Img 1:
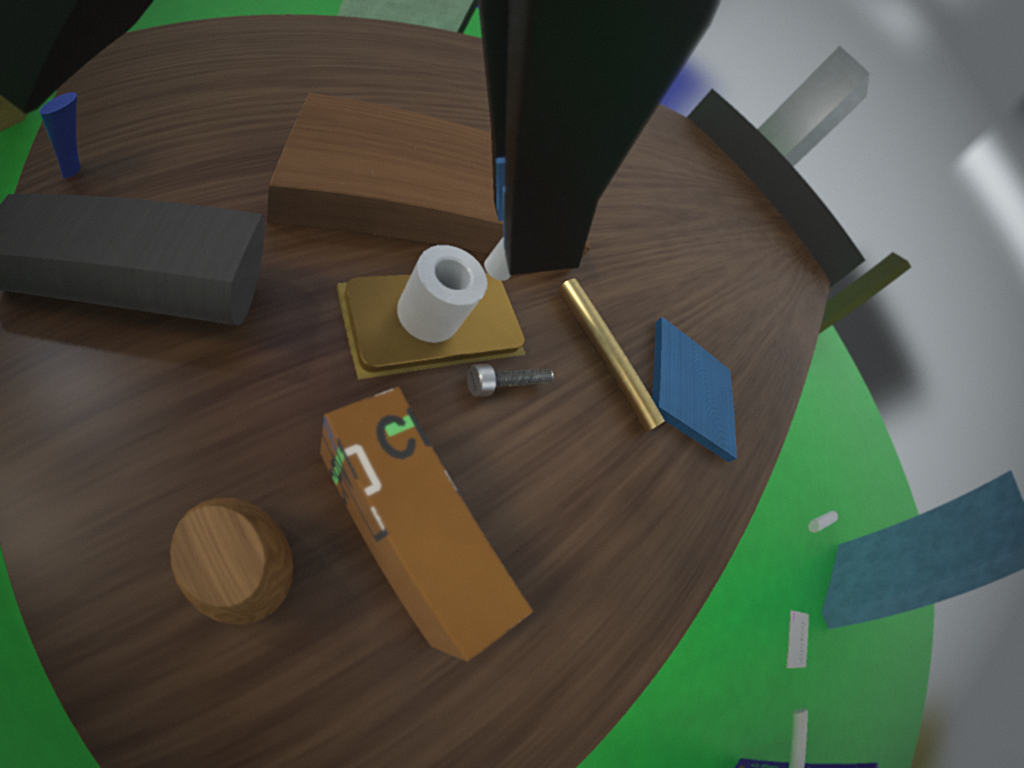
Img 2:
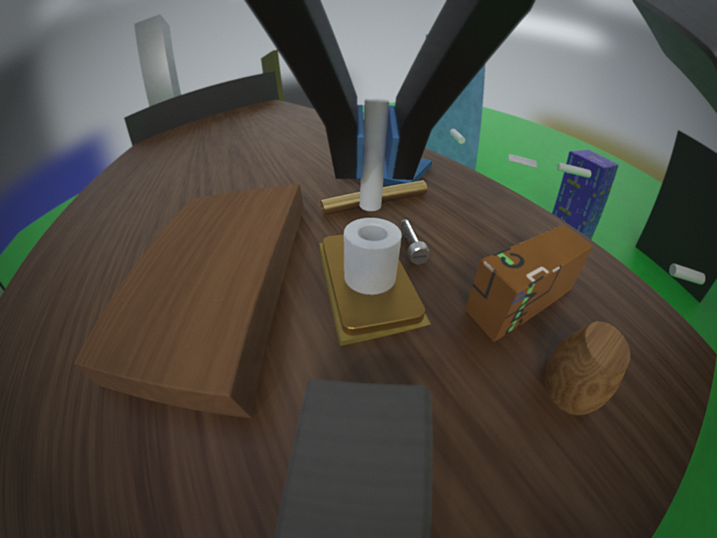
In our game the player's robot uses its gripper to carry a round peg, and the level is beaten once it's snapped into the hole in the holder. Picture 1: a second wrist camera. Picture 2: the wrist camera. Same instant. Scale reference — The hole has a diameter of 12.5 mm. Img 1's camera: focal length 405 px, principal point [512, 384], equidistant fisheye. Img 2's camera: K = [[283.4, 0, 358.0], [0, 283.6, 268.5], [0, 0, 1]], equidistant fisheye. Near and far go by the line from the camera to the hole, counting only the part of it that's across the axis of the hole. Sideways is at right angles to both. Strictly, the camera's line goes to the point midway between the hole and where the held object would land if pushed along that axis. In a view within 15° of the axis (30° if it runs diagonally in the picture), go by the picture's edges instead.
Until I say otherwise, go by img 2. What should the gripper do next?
Shift the round peg 2 mm to the right and 13 mm nearer to the camera. Then guide it straight in.
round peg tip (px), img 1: [496, 269]
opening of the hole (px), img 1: [453, 273]
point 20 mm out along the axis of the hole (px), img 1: [480, 232]
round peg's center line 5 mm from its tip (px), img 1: [504, 260]
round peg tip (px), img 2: [370, 206]
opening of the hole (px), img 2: [372, 231]
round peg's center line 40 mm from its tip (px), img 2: [375, 117]
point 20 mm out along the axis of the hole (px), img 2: [375, 187]
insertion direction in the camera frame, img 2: [-0.02, 0.77, 0.64]
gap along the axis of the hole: 5 mm
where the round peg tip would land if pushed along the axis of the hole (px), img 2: [369, 215]
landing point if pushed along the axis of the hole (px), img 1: [490, 277]
